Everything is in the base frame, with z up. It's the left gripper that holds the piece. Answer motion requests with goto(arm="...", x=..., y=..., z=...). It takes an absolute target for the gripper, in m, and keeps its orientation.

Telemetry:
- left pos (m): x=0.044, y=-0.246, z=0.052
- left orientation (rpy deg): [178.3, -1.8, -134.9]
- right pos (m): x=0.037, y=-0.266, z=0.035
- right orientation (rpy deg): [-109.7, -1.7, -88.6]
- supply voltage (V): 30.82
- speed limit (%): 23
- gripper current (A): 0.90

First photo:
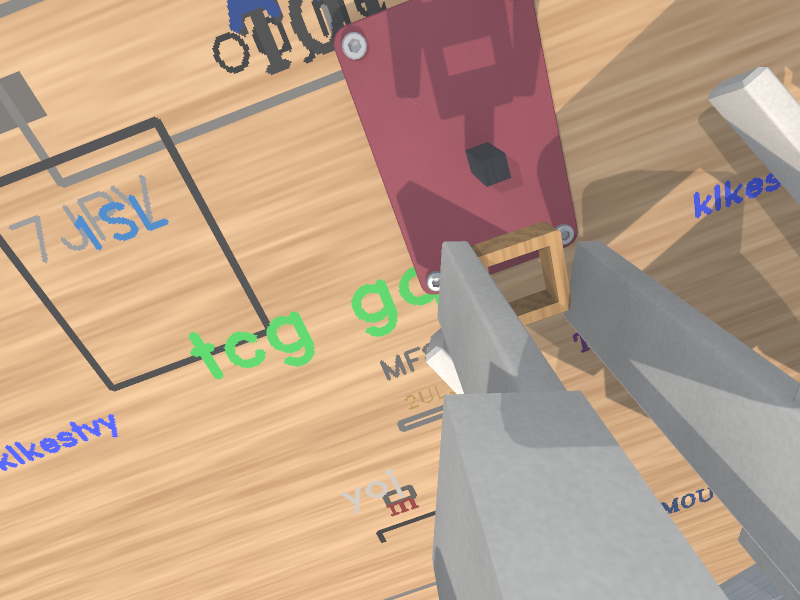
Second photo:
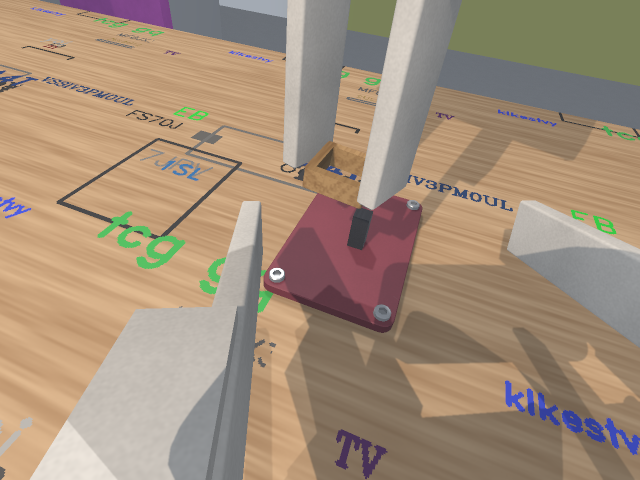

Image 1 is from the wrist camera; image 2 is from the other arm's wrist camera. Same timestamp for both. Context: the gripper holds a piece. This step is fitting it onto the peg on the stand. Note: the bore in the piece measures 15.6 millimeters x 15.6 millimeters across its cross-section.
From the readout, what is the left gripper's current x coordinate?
0.044

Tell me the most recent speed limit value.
23%
